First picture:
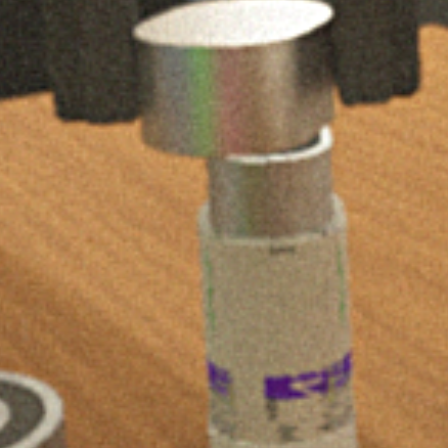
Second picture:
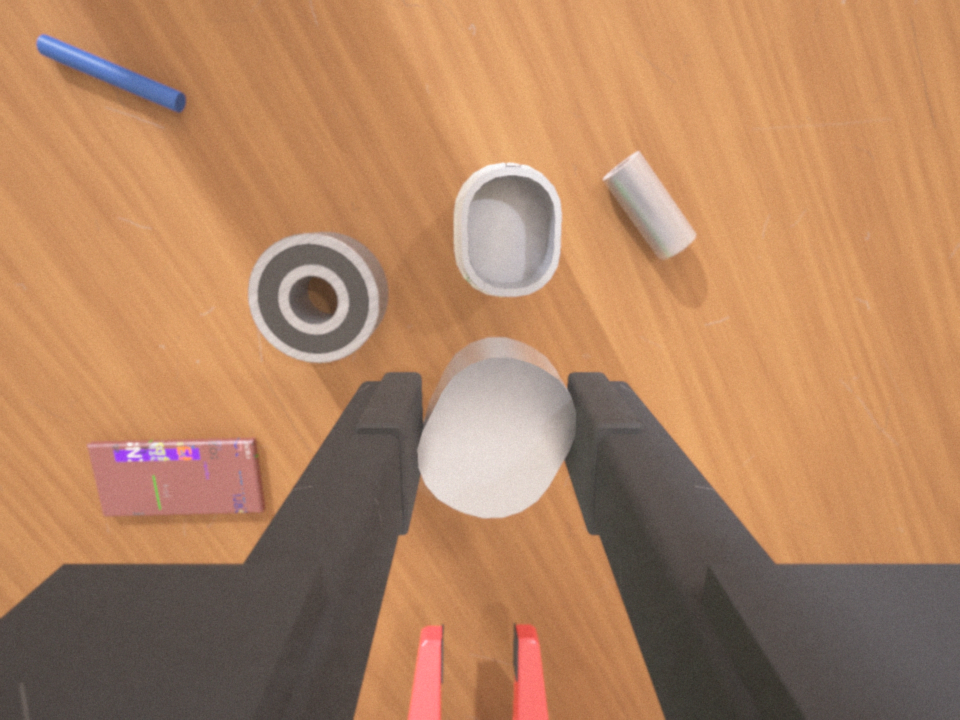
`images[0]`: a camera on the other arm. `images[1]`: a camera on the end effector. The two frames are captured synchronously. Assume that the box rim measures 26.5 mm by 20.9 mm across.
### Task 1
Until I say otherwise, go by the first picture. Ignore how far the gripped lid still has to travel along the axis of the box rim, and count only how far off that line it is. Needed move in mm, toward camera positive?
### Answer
-34.9 mm
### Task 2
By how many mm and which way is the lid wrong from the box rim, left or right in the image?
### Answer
4.2 mm left
